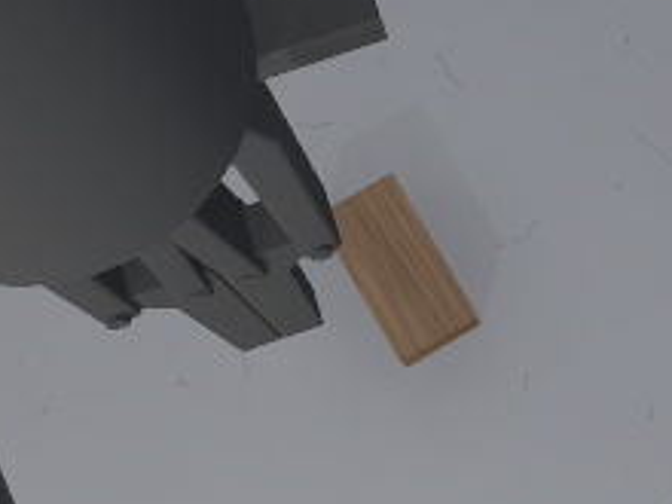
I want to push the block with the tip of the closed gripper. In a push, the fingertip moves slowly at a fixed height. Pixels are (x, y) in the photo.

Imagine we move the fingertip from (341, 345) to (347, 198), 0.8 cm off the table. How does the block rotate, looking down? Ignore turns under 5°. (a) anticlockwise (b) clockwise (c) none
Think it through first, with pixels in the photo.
In the photo, it goes mostly up.
The center of mass is at (399, 271).
The push's line passes left of the center of mass.
Pushing up, left of the center of mass, turns it clockwise.
Answer: b
